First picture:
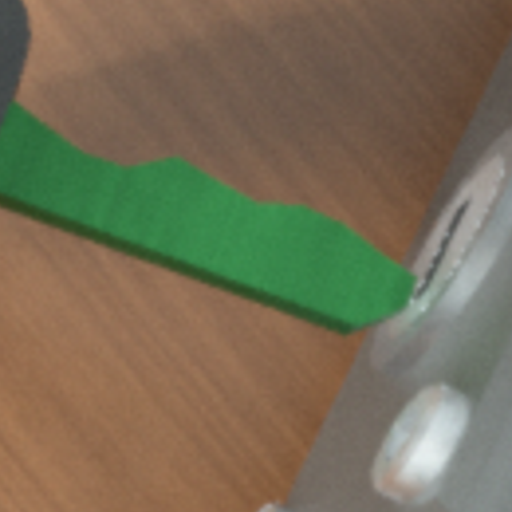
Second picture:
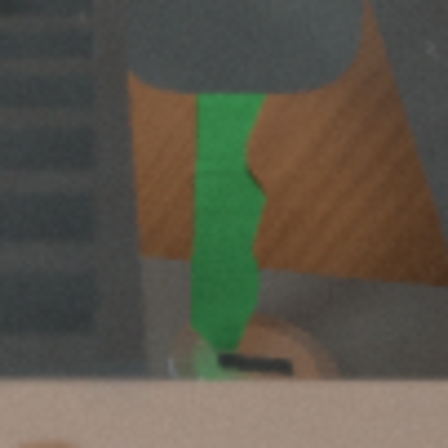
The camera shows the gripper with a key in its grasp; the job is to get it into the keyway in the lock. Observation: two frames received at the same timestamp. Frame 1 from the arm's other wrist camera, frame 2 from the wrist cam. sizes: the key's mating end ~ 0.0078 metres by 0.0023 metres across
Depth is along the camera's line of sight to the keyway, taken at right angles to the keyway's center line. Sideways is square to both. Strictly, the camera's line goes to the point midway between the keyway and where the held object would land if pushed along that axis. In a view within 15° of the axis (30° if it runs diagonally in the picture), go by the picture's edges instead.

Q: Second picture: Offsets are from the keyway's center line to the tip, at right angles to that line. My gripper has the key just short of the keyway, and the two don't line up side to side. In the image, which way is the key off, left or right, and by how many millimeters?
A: Left, 3.5 mm
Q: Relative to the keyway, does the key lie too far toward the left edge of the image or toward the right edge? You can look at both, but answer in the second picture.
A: It lies too far toward the left edge.
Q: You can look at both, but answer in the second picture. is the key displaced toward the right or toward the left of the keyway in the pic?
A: toward the left
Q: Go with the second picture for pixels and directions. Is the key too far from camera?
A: Yes
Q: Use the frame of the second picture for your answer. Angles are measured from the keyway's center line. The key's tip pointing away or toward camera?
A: away
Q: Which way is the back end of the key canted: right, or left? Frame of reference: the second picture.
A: It's canted left.
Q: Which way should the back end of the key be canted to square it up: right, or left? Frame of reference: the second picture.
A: It should be canted right.
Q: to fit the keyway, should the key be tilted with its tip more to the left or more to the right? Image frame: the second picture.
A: left
